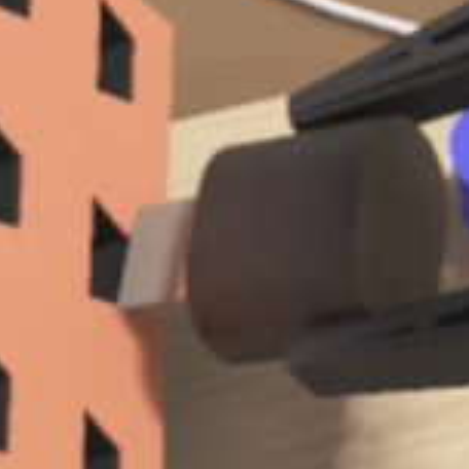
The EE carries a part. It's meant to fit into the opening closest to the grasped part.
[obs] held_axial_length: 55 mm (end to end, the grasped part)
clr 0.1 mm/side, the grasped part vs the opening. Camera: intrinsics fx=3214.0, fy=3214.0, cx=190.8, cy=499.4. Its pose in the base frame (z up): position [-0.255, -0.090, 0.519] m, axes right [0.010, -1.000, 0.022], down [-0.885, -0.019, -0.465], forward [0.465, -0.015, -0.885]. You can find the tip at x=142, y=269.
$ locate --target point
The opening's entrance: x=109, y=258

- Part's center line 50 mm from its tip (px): x=376, y=233
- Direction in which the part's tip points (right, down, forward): [-0.81, 0.08, 0.58]
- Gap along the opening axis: 2.3 mm
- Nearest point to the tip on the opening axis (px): x=119, y=254
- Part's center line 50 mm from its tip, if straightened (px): x=377, y=185

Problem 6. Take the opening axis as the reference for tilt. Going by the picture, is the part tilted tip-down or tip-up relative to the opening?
tip-up

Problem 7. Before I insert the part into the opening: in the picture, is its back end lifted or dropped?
Dropped

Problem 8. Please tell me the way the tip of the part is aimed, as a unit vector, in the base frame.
[0.19, 0.80, -0.57]

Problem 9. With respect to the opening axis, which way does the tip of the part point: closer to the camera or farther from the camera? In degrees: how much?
Farther, 5.6°

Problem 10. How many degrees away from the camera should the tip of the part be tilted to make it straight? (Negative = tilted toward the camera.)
-5.6°

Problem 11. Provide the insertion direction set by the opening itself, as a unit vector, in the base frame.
[0.01, 0.81, -0.59]

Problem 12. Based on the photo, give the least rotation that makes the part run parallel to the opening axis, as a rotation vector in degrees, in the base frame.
[-1, 6, 8]

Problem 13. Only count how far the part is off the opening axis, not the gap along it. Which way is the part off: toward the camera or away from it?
Away from the camera, 5.8 mm.
